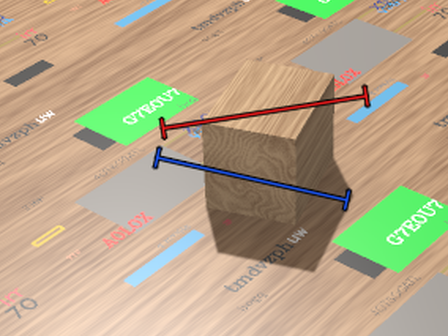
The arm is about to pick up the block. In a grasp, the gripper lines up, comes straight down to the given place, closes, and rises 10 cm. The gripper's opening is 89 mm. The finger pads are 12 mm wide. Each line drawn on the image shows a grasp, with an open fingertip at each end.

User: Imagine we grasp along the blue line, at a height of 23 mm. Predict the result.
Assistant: It's held firmly, and lifts cleanly.
